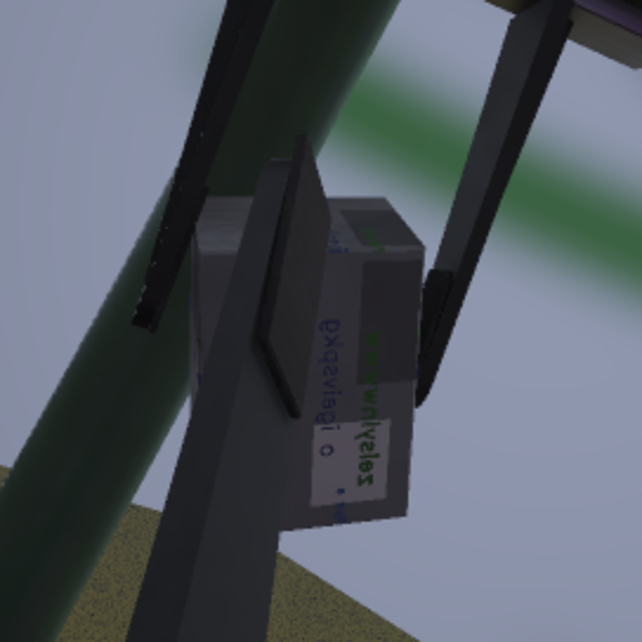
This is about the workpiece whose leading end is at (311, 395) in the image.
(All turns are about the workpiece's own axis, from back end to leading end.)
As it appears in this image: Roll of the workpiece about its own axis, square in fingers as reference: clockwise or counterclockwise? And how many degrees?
19 degrees counterclockwise
